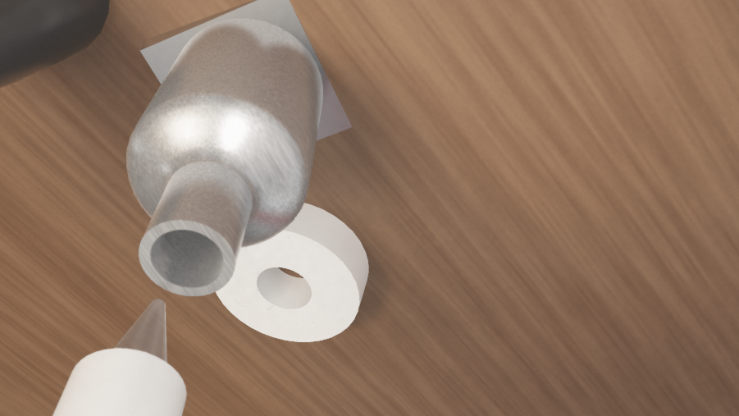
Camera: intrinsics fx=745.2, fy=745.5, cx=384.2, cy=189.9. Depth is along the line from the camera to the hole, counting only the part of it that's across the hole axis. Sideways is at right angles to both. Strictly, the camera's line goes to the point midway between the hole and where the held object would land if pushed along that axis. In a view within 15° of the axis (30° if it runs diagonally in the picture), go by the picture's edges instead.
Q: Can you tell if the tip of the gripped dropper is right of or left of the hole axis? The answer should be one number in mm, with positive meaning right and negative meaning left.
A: -1.6

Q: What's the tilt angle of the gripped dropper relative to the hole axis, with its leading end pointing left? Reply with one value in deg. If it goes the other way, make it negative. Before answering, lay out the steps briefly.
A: Leading end at [158, 303]
10 mm back along its center line: [142, 351]
If it were straight, that would be at [140, 350]
The difference has a component of 1.8 px right
At about 7.27 px/mm, that's 1.8 / 7.27 = 0.2 mm
Its tail end leans asin(0.2 / 10) = 1° that way, so its leading end points left
Answer: +1

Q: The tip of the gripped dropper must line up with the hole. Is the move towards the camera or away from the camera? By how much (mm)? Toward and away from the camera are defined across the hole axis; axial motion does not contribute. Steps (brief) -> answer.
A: Leading end at [158, 303], hole at [187, 259]
Gap along the axis ≈ 2.0 mm
Pushed straight in, it lands at [161, 295]
Its miss has a component of 41.9 px away from the camera
Scale that way ≈ 5.02 px/mm
Offset = 41.9 / 5.02 = 8.3 mm
Answer: Towards, 8.3 mm
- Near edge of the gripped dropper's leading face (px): [160, 299]
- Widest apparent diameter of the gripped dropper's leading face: 13 px
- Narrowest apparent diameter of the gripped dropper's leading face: 9 px
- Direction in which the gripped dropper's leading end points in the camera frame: [-0.02, -0.55, 0.84]
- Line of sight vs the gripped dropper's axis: 44°
